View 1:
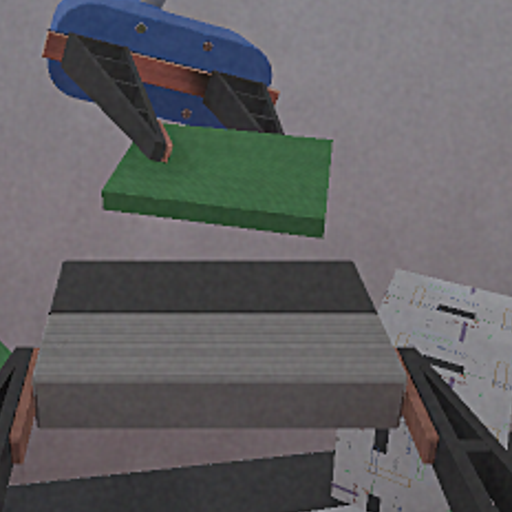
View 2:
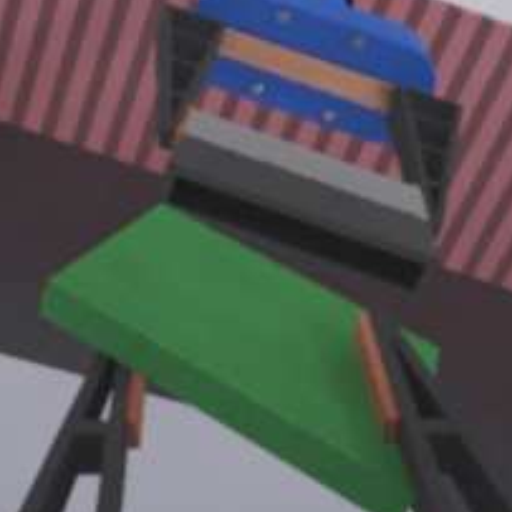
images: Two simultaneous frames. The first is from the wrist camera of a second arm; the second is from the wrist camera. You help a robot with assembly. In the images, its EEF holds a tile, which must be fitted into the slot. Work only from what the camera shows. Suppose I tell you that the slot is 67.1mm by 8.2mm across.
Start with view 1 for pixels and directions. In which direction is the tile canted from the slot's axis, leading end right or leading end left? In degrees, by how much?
Left, 15 deg
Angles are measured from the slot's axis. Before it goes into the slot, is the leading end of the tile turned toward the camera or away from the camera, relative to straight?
away
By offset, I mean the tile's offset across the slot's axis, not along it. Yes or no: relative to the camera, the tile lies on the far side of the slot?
No
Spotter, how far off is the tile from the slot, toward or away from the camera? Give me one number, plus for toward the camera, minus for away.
+3.4 mm
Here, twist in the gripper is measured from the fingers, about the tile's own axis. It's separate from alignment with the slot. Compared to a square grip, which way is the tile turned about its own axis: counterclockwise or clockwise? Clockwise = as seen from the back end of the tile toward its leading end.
Clockwise
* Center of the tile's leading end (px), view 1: x=208, y=214
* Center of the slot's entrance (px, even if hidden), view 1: x=207, y=284
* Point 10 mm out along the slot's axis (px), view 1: x=205, y=262
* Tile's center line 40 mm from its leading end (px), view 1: x=232, y=148
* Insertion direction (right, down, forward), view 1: [0.00, 0.38, -0.93]
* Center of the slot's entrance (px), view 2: x=294, y=233
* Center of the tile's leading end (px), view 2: x=286, y=284
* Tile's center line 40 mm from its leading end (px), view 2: x=226, y=373
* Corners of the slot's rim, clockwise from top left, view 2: x=175, y=175, x=426, y=265, x=413, y=291, x=166, y=202
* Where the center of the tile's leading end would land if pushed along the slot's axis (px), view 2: x=292, y=219
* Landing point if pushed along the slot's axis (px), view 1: x=215, y=272
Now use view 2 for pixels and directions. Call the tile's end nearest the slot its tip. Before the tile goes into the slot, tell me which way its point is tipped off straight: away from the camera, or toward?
Away
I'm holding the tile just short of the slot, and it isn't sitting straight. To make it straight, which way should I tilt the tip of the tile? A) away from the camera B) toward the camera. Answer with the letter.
B
